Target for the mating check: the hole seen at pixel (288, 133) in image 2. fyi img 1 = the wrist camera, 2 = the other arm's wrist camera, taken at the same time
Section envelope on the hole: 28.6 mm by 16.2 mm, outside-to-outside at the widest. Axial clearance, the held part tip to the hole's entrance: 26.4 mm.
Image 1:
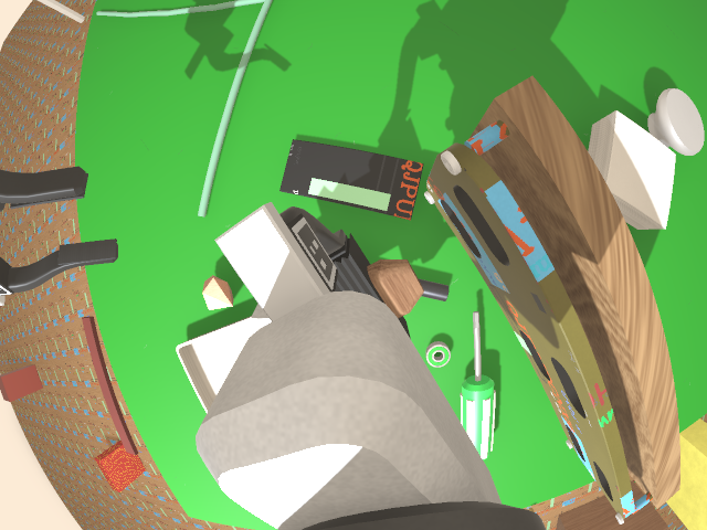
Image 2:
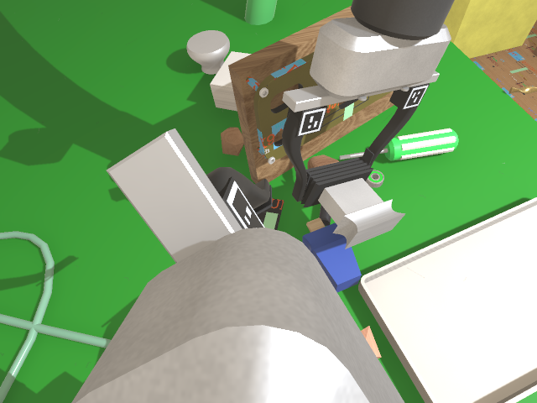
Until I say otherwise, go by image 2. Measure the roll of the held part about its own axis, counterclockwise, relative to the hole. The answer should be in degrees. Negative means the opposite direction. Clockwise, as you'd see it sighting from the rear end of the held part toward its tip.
-21
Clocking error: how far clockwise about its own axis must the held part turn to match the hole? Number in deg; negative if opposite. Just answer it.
-21
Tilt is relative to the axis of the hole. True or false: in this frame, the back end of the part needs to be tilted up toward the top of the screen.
True
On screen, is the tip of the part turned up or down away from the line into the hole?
up
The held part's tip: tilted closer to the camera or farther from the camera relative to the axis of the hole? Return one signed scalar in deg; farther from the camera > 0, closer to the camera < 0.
1
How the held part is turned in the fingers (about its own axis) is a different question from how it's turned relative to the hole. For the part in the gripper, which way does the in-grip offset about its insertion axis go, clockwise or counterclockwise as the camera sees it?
clockwise
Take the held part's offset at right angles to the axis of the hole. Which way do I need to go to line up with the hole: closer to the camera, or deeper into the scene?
Closer to the camera.
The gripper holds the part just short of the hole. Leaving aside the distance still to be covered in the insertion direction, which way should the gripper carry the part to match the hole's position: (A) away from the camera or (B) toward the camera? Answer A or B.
B
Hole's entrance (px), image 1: (460, 229)
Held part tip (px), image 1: (415, 275)
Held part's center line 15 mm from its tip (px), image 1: (386, 290)
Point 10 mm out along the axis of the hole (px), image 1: (441, 242)
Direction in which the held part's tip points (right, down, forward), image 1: [0.86, -0.47, -0.22]
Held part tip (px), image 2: (316, 160)
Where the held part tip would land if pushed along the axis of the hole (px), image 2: (295, 141)
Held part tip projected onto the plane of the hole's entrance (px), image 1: (463, 242)
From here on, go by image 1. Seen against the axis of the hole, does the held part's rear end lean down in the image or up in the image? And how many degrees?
6° up
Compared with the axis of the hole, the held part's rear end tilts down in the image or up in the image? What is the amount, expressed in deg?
6° up
